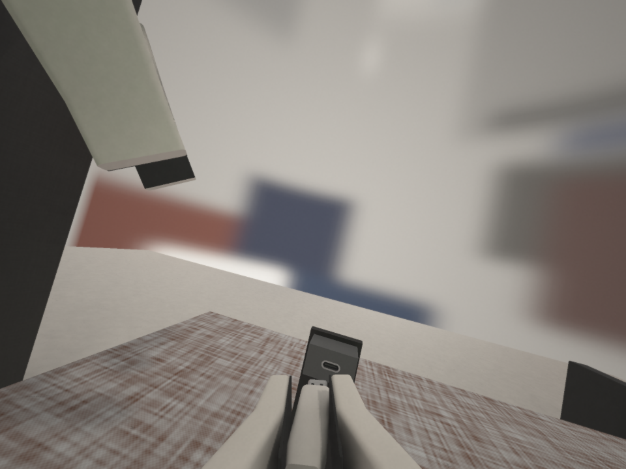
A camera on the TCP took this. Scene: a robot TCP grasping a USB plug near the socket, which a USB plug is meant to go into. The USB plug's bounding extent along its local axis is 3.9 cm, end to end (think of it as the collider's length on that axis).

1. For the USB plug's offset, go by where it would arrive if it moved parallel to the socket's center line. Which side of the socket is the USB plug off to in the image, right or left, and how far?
Left, 4.2 mm

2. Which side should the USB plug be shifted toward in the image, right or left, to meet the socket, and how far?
Right, 4.2 mm

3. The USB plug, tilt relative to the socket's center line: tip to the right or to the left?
left

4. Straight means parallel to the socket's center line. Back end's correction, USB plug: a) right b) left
b

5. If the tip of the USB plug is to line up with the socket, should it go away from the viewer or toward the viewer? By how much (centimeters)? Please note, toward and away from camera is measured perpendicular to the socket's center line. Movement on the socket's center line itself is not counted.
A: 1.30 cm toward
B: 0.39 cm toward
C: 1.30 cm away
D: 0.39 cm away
D

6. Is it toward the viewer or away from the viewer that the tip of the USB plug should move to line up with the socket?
away

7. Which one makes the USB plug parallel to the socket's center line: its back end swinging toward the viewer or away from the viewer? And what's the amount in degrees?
toward, 4.5 degrees

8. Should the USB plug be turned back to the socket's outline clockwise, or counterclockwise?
clockwise
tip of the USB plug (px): (317, 382)
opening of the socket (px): (330, 366)
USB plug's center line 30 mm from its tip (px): (307, 444)
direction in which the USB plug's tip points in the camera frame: [0.12, 0.02, 0.99]
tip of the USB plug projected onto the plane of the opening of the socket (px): (324, 356)
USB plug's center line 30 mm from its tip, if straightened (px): (303, 434)
